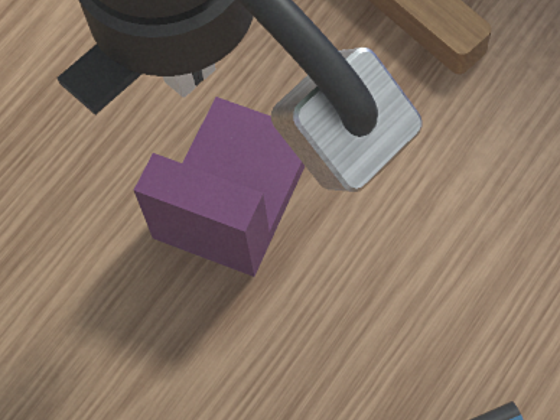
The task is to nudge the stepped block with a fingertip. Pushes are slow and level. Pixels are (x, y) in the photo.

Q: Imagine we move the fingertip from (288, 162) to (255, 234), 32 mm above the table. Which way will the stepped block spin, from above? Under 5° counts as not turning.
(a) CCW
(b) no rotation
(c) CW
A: c
